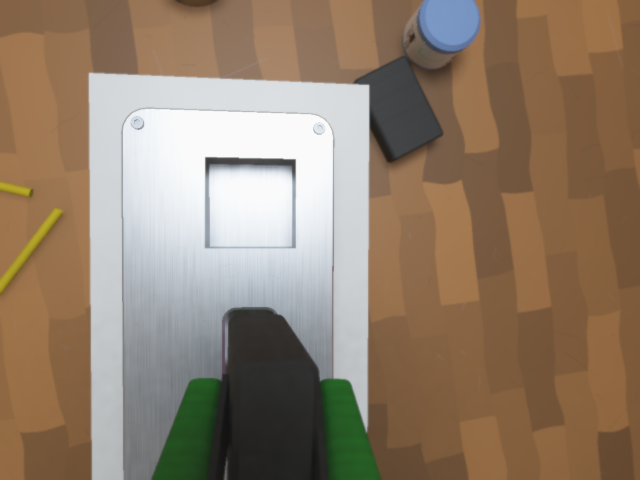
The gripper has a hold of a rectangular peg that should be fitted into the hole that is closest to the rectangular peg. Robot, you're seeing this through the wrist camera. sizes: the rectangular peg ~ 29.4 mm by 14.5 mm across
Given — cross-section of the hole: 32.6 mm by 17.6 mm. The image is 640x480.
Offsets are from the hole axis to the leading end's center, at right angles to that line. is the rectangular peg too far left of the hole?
no
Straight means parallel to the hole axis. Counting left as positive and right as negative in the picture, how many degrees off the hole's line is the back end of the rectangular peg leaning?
-4°
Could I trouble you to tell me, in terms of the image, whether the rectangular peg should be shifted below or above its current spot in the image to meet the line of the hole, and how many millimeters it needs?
Below, 8 mm
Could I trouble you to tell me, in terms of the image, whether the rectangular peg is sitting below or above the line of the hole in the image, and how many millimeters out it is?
Above, 8 mm
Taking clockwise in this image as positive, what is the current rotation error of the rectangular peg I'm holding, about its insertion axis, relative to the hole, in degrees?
+2°
